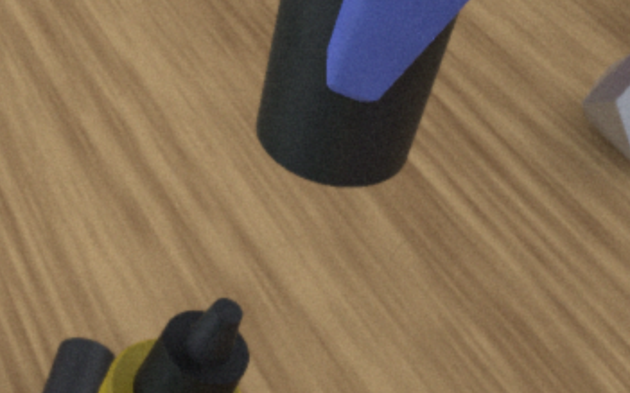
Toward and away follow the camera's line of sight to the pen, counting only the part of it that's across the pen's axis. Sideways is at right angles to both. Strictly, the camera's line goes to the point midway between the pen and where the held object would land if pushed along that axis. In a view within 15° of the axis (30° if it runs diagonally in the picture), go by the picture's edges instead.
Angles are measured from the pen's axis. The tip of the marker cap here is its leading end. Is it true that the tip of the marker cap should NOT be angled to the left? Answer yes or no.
no
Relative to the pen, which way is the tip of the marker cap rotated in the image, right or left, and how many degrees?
Right, 13 degrees
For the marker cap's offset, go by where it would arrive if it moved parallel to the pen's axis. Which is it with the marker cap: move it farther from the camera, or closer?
Move it closer to the camera, 4.1 mm.
